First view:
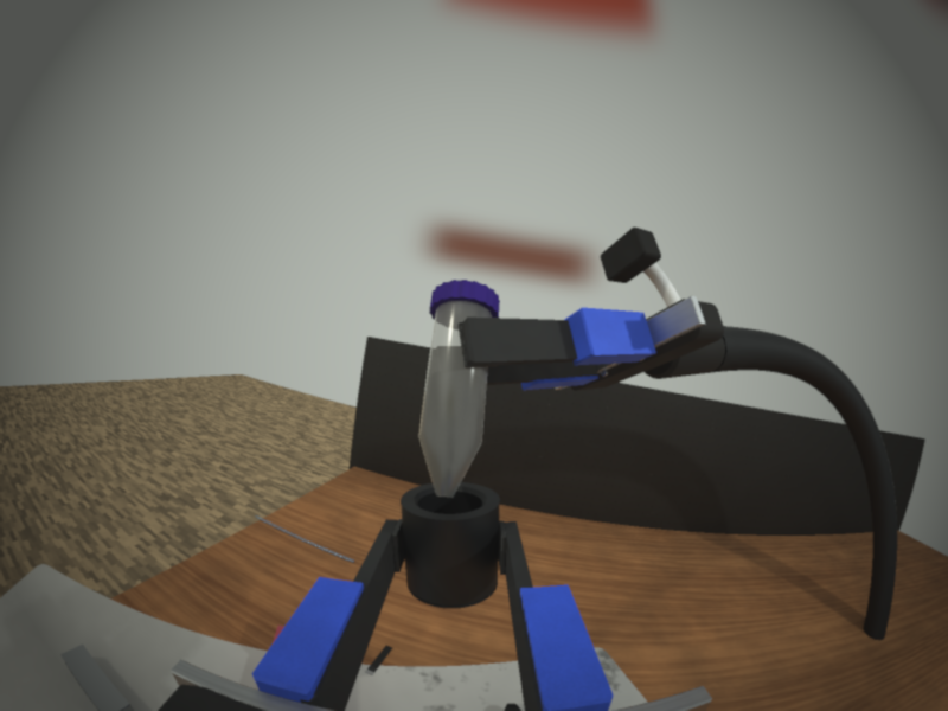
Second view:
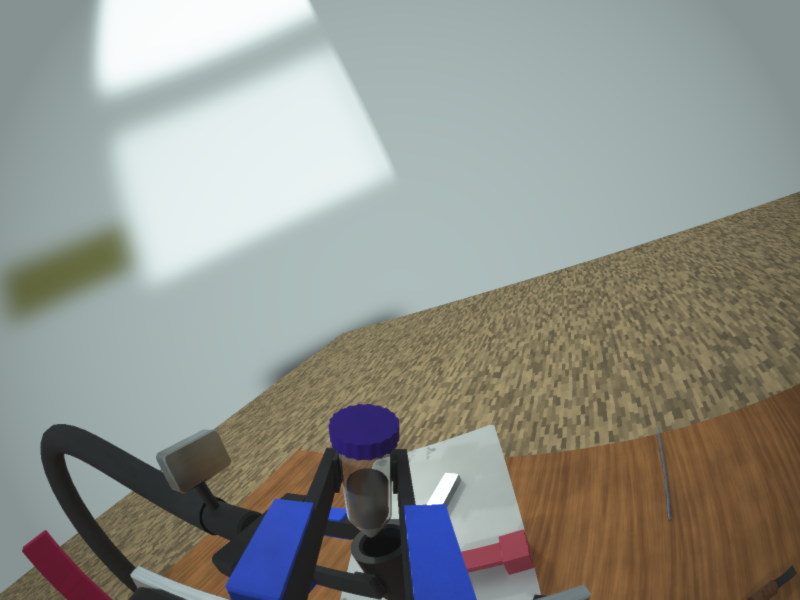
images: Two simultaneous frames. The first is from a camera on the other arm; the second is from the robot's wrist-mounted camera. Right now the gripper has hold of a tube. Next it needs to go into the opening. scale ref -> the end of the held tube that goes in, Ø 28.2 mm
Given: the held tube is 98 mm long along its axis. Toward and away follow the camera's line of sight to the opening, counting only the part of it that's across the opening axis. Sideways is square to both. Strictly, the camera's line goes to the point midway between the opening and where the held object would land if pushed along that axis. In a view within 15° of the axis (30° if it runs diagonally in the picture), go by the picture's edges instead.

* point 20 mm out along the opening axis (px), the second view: (370, 519)

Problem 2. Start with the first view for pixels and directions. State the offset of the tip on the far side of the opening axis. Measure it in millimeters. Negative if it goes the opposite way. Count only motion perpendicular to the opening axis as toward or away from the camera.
-7.6

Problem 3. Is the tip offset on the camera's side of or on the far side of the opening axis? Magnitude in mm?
camera's side, 7.6 mm
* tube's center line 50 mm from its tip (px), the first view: (455, 388)
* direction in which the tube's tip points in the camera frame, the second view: [-0.02, 0.97, 0.24]
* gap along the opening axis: 4.2 mm
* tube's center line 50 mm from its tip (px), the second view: (367, 487)

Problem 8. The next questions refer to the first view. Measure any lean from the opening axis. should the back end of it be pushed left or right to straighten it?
left
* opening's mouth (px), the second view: (381, 540)
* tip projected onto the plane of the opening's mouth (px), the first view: (444, 505)
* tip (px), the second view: (371, 533)
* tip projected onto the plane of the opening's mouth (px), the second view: (373, 537)

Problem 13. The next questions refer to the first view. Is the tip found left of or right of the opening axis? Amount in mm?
left, 2.5 mm

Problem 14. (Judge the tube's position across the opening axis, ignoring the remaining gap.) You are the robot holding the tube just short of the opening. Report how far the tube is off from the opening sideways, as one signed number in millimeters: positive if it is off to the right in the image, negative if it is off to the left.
-2.5 mm

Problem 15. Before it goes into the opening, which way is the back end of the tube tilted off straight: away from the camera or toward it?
The back end is tilted 24° away from the camera.

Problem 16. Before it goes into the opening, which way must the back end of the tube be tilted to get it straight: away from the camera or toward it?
The back end must be tilted 24° toward the camera.
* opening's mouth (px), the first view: (450, 498)
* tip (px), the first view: (444, 496)
